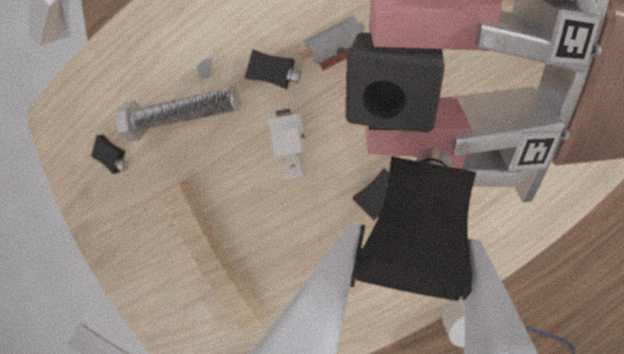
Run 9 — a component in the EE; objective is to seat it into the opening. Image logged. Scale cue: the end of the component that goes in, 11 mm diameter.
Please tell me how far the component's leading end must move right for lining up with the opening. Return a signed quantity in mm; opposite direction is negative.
-15.7

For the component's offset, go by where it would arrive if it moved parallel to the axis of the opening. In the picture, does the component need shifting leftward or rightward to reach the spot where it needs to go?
It needs shifting leftward.
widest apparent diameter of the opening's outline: 44 px
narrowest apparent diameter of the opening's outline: 38 px

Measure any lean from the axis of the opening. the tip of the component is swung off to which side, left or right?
right

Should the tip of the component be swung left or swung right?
It should be swung left.
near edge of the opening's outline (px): (383, 80)
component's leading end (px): (433, 160)
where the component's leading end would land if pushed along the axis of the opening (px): (433, 159)

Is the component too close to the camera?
No.
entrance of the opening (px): (383, 100)
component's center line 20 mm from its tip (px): (425, 207)
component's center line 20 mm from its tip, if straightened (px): (434, 209)
